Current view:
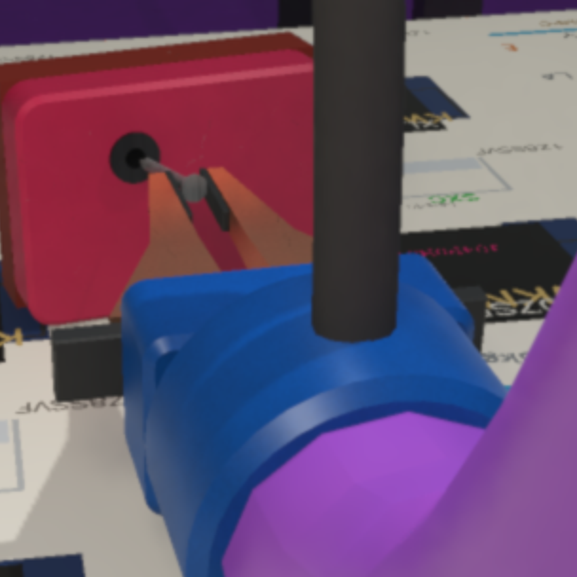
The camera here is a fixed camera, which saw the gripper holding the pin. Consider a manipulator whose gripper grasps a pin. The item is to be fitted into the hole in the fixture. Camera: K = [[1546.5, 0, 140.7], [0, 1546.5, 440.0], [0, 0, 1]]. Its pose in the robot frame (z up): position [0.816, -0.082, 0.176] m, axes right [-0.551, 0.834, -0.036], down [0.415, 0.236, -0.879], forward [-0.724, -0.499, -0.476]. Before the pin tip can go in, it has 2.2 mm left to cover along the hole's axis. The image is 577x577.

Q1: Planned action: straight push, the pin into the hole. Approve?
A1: No. Tilt the pin's back end 7° left and 5° down in the image, pivoting on its leading end. Then guide it straight in.
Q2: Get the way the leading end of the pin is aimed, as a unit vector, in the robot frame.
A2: [-0.54, -0.84, -0.07]
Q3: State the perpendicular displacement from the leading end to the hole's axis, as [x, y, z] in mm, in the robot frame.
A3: [0.4, -0.4, 0.0]
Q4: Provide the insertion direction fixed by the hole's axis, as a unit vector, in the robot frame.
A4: [-0.64, -0.77, 0.00]
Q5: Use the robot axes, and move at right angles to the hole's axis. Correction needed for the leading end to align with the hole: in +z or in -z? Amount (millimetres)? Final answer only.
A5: 0.0 mm
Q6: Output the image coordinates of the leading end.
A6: x=140, y=160
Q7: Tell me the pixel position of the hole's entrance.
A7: x=135, y=158
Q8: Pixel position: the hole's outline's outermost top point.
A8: x=135, y=148
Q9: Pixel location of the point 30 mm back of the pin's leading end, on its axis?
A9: x=188, y=185
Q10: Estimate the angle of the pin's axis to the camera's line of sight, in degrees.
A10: 27°
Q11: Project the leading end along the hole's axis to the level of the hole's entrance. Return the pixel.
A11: x=137, y=158
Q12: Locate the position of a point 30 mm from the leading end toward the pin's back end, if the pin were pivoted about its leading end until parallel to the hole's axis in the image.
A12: x=174, y=196
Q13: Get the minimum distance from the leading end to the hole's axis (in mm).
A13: 0.6 mm
